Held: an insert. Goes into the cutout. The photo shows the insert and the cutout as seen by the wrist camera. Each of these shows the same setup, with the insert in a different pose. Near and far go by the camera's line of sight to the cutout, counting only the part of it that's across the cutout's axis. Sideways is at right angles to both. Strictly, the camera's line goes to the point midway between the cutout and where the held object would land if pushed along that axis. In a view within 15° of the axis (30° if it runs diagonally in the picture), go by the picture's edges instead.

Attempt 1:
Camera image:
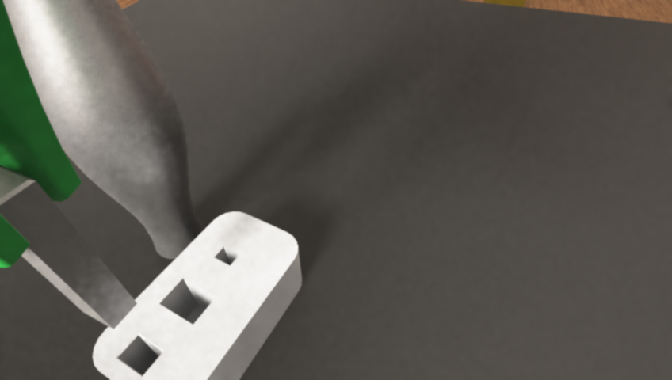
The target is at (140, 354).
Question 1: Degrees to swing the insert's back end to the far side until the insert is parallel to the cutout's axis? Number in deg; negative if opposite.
0
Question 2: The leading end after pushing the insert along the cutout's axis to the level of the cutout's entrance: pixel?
(150, 349)
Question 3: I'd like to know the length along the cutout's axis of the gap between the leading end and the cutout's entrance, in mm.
29.9 mm

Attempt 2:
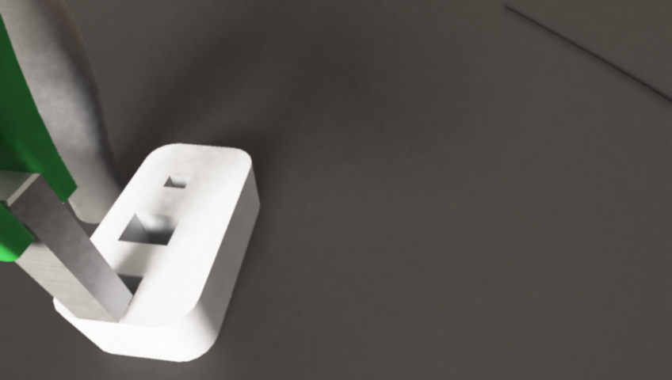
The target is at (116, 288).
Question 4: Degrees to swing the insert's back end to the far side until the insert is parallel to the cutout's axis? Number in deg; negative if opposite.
1
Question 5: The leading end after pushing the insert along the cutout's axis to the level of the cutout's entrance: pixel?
(108, 309)
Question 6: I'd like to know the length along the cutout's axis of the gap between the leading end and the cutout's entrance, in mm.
0.7 mm

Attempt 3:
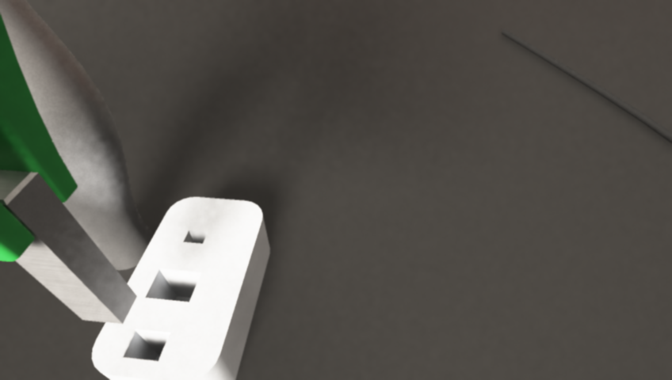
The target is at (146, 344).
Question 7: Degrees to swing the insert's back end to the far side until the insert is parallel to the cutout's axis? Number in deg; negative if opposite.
0
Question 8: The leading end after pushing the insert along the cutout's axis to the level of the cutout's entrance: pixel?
(146, 344)
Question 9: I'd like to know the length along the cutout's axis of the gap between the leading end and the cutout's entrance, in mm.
25.9 mm

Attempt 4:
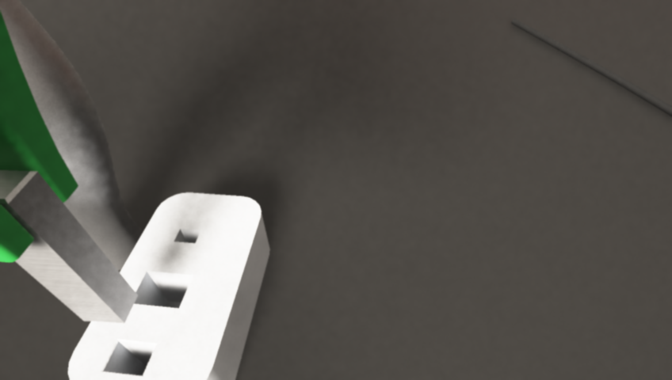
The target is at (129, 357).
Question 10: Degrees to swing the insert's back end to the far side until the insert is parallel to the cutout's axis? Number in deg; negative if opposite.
0
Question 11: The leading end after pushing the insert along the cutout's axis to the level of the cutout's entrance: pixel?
(134, 330)
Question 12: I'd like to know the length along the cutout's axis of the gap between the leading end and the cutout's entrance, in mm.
14.7 mm

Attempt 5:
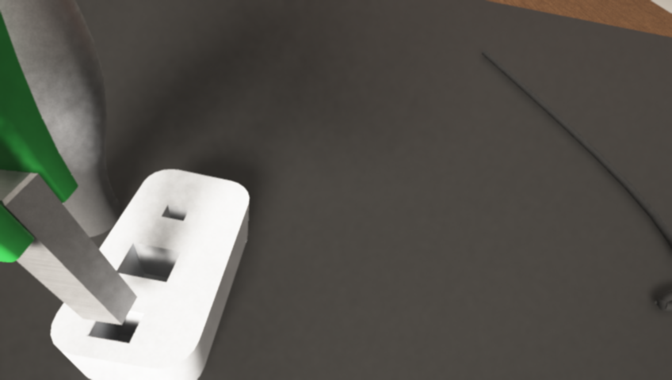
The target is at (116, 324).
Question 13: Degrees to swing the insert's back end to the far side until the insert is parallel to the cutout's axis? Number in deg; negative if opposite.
-9
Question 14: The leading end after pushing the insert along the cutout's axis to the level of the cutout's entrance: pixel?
(121, 325)
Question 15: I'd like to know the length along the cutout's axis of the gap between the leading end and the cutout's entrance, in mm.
11.5 mm

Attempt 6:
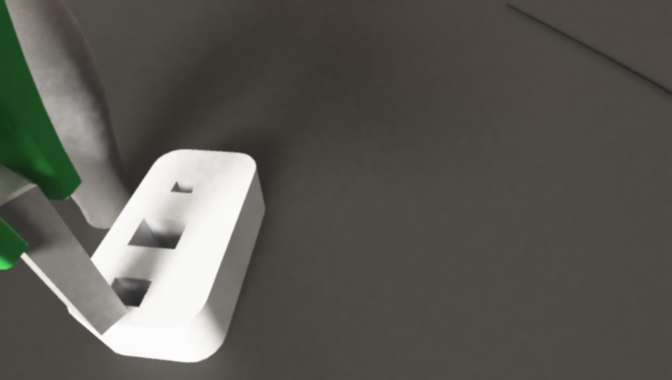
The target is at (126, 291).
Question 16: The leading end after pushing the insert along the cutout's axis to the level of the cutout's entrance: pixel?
(110, 320)
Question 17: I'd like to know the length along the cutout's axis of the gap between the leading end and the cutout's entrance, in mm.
4.4 mm

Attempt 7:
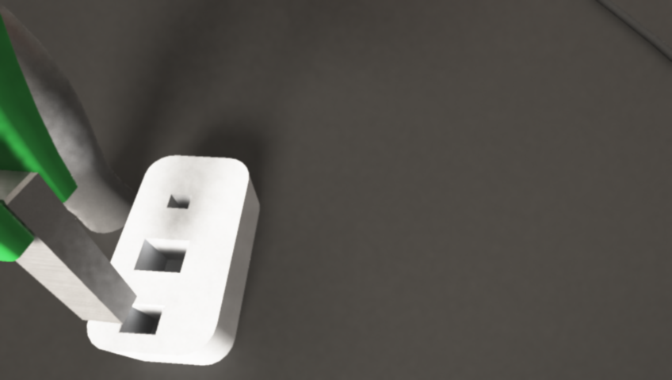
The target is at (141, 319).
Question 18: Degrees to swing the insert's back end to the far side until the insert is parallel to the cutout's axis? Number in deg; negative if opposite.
-5
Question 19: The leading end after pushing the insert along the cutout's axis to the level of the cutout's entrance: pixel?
(143, 323)
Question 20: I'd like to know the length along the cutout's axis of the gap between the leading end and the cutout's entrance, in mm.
20.0 mm

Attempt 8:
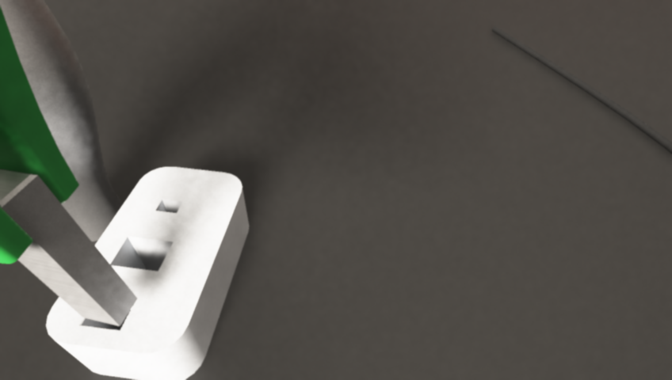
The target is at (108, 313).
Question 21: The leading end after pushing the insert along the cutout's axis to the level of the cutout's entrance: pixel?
(124, 324)
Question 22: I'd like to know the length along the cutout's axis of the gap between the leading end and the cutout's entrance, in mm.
10.1 mm
